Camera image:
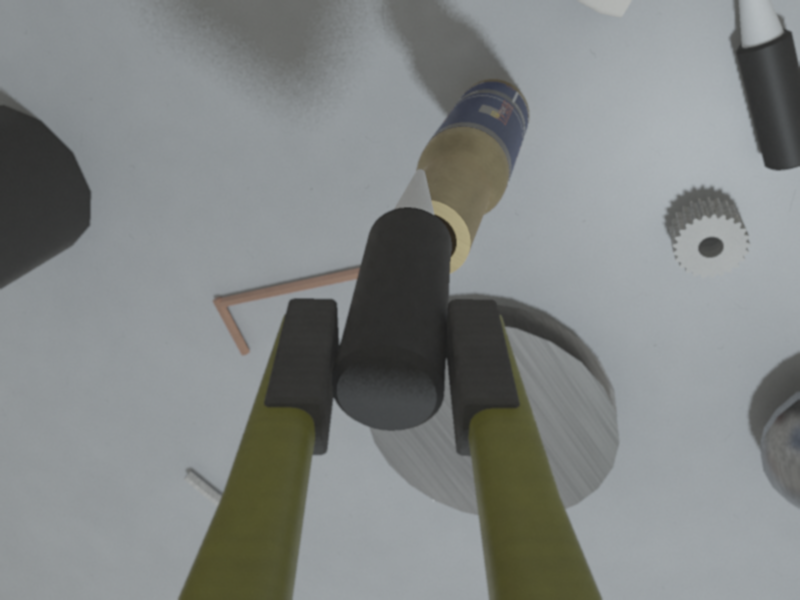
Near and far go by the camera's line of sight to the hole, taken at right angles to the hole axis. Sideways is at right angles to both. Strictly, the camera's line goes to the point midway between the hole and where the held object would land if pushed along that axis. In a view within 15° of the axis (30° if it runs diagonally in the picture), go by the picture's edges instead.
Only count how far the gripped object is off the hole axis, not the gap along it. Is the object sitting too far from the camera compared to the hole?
No
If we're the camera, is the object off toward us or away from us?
toward us
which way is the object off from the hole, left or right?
left
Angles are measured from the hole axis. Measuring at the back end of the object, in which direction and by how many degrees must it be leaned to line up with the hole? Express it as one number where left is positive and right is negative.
+10°
